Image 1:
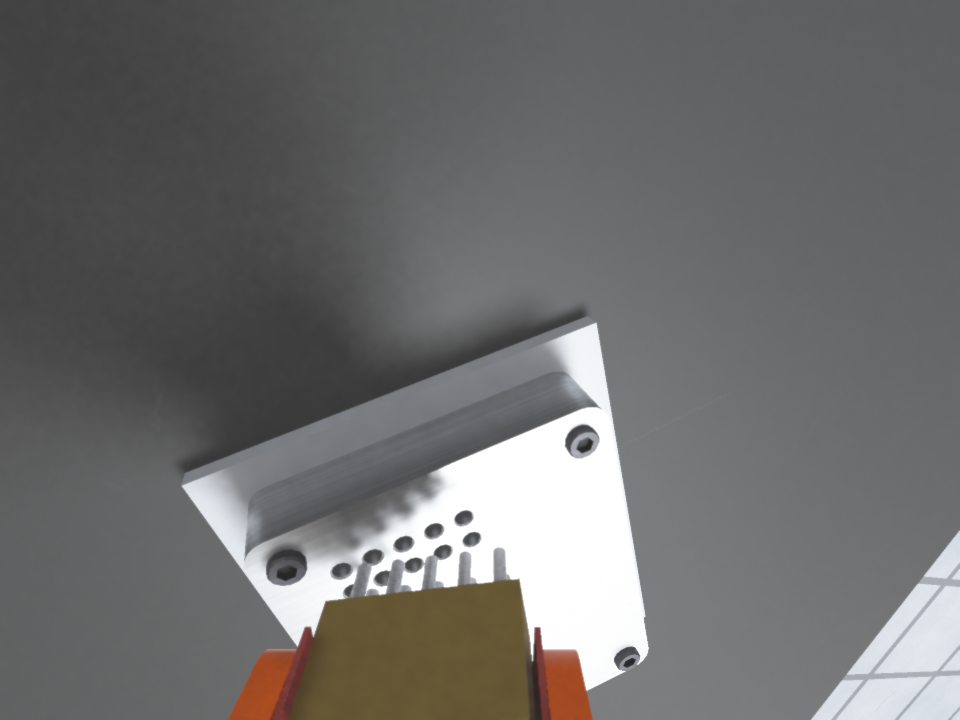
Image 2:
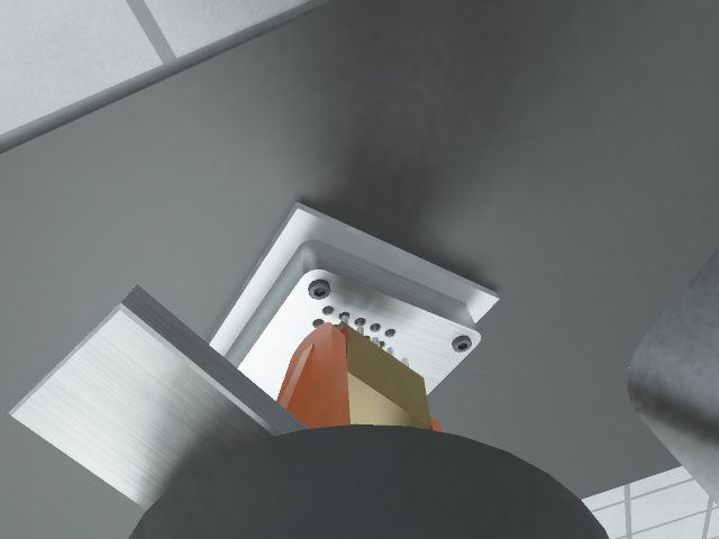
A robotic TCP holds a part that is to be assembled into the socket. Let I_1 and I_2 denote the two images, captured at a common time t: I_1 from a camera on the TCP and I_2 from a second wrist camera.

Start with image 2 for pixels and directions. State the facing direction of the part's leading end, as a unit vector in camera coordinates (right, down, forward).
[0.01, -0.40, 0.92]

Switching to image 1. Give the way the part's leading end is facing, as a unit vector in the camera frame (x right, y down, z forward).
[0.00, -0.40, 0.92]

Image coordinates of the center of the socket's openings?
(408, 555)

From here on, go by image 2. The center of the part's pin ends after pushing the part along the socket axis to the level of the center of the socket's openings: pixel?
(365, 330)

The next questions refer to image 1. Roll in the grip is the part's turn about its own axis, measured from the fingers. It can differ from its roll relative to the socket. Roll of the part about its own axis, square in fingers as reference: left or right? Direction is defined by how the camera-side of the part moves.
Left

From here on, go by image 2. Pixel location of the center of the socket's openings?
(355, 328)

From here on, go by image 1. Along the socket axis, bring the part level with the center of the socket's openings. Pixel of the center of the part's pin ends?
(426, 545)

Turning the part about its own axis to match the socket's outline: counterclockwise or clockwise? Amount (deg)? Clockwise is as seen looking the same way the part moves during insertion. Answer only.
Counterclockwise, 6 deg

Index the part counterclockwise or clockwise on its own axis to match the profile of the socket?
Counterclockwise

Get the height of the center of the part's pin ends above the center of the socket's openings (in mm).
5.9 mm

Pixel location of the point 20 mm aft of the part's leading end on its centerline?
(420, 699)

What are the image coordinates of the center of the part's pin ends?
(435, 572)

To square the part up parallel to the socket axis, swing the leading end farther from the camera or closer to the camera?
Closer

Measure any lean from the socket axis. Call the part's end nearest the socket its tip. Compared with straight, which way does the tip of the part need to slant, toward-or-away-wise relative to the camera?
Toward the camera

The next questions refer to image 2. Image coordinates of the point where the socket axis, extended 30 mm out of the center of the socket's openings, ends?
(375, 419)

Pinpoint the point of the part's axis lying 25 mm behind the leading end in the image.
(370, 405)

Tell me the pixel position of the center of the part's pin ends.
(369, 346)

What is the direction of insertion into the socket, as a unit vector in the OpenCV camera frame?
[-0.16, -0.62, 0.77]

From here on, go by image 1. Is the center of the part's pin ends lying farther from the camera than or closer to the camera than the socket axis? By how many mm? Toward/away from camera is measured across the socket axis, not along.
Closer, 0.8 mm
